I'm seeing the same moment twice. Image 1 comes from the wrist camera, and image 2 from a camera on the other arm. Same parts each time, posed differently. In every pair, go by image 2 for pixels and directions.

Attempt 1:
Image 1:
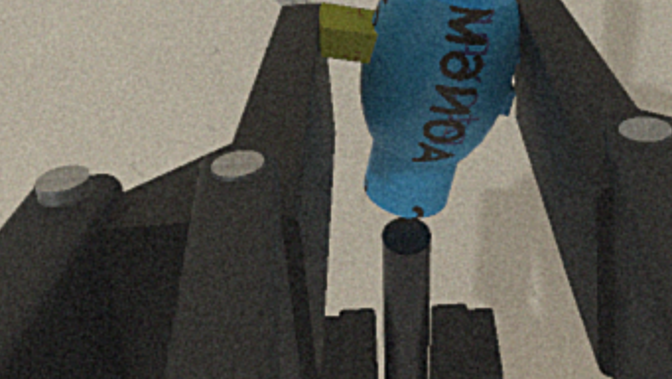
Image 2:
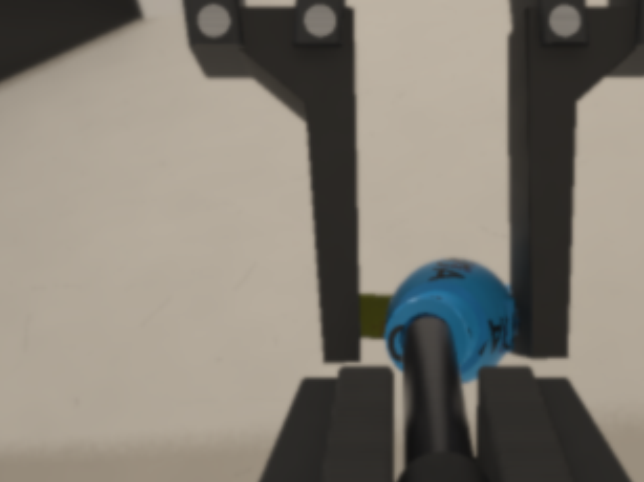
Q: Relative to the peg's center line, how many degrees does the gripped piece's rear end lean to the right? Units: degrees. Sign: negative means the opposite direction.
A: 11
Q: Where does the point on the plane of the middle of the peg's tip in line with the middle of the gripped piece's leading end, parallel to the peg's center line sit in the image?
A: [427, 354]
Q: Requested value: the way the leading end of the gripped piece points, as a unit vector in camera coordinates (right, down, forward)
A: [-0.20, 0.13, -0.97]
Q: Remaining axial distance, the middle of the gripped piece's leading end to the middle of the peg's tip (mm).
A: 7 mm

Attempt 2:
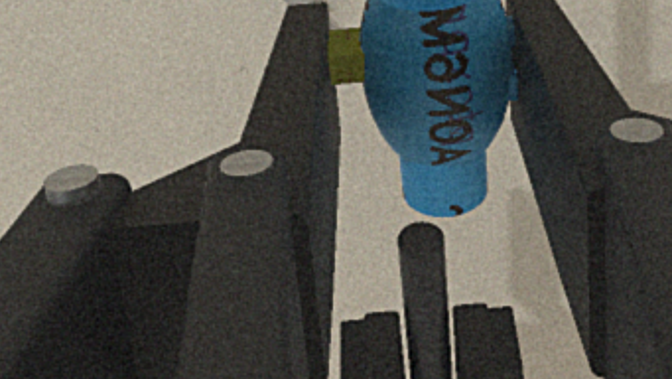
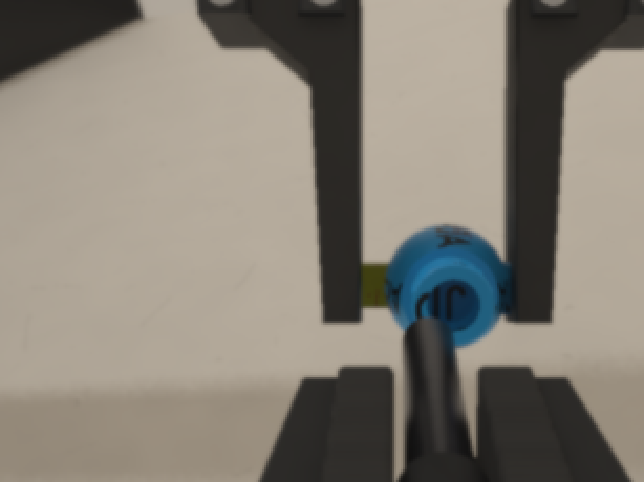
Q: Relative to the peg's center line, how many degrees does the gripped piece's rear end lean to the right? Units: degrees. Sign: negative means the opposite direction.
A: -1
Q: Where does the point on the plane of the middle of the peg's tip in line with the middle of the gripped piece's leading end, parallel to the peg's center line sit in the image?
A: [457, 329]
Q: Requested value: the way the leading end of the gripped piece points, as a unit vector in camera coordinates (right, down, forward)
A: [0.02, 0.16, -0.99]
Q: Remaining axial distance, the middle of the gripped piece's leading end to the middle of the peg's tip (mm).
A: 12 mm

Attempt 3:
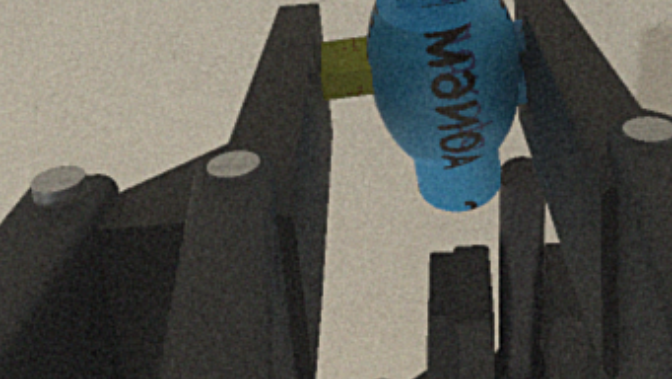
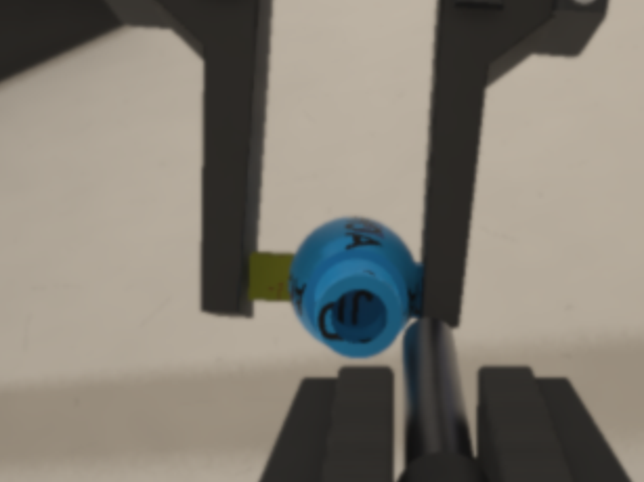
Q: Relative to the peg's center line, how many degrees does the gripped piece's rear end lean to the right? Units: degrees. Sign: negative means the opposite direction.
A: -4
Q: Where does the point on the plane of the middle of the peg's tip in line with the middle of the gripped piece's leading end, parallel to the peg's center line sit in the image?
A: [358, 321]
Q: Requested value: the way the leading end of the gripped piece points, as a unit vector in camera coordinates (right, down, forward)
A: [0.09, 0.25, -0.96]
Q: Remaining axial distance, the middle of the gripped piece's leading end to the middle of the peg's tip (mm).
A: 2 mm
